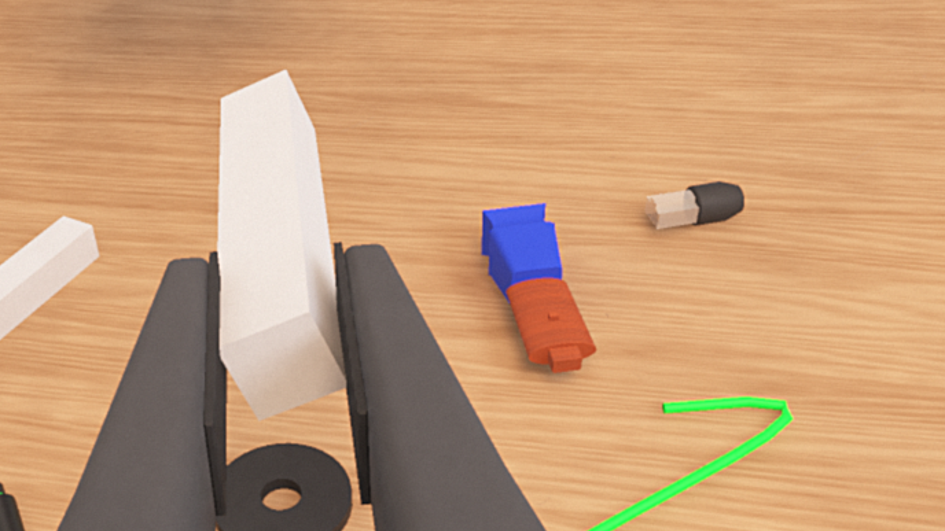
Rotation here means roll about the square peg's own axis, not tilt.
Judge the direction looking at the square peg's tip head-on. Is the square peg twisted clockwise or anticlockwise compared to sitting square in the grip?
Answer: Clockwise
